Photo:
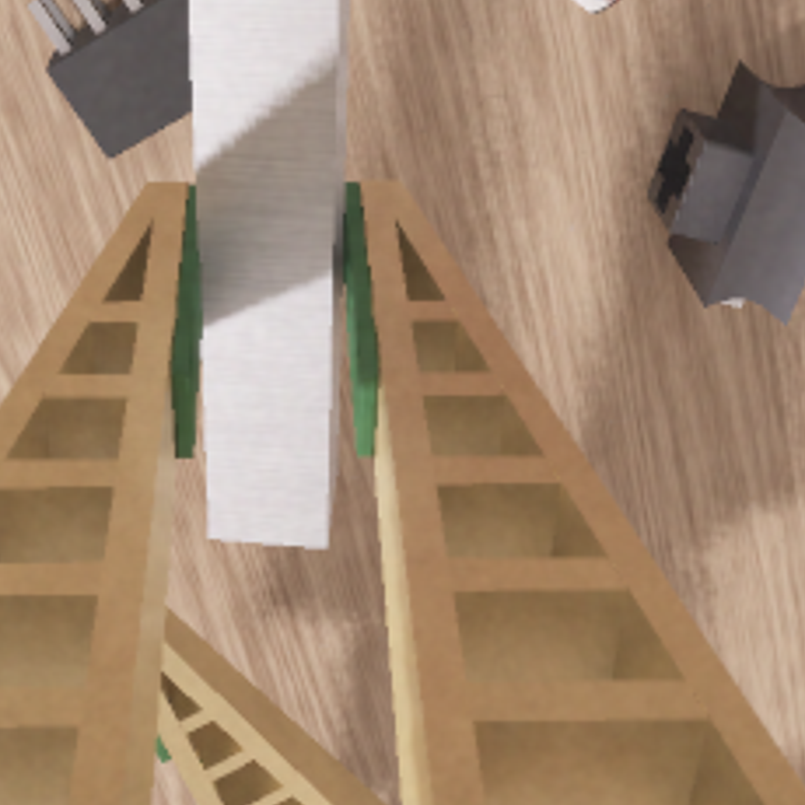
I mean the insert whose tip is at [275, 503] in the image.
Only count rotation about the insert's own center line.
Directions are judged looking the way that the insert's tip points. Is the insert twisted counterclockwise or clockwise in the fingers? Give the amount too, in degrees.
Clockwise, 7°
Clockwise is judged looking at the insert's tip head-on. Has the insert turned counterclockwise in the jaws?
Yes
